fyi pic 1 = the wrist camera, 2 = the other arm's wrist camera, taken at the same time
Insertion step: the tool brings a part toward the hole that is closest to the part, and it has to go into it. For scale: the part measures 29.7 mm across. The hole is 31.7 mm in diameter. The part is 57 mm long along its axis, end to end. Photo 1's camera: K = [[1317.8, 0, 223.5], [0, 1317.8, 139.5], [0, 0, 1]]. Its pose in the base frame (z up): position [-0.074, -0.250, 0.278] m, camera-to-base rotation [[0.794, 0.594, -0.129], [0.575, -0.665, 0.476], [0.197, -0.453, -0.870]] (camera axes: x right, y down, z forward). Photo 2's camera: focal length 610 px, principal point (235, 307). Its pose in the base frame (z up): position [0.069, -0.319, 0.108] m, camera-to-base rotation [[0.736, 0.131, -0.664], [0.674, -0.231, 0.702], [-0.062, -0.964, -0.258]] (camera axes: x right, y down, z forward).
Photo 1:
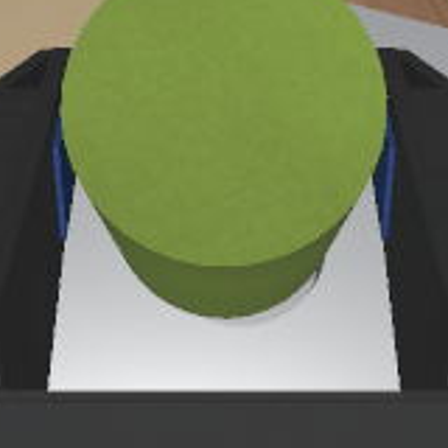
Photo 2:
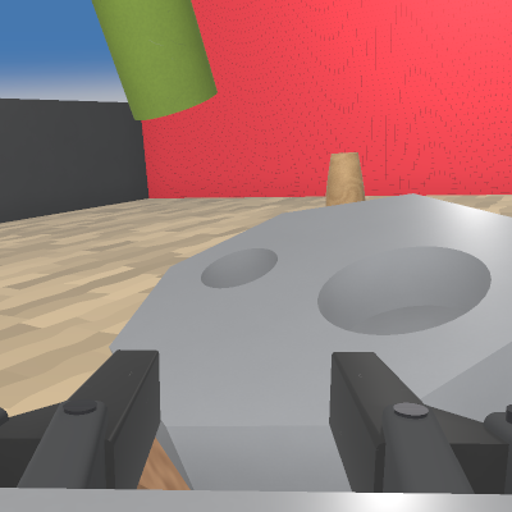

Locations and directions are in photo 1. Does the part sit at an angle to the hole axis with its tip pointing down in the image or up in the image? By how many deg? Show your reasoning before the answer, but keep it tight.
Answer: Tip at (224, 206)
50 mm back along its center line: (224, 121)
If it were straight, that would be at (224, 121)
The difference has a component of 0.0 px down in the image
At about 10.14 px/mm, that's 0.0 / 10.14 = 0.0 mm
Its back end leans asin(0.0 / 50) = 0° that way
Answer: 0°
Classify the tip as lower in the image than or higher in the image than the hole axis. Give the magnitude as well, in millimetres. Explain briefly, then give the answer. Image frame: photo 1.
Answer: Tip at (224, 206), hole at (240, 239)
Gap along the axis ≈ 66.8 mm
Pushed straight in, it lands at (224, 266)
Its miss has a component of 26.8 px down in the image
Scale that way ≈ 5.44 px/mm
Offset = 26.8 / 5.44 = 4.9 mm
Answer: Lower, 4.9 mm
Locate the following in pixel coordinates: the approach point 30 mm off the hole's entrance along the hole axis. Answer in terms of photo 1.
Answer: (242, 213)
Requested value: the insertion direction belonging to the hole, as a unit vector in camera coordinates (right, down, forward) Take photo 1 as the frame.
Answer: [0.00, 0.21, 0.98]
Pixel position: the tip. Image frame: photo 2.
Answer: (175, 104)
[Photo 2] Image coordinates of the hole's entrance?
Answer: (238, 267)
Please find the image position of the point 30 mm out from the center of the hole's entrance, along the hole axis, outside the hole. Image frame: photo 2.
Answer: (216, 197)
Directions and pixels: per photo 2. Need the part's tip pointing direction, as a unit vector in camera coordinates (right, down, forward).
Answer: [0.28, 0.84, 0.47]
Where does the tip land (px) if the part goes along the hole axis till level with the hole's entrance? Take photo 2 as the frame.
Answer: (230, 274)
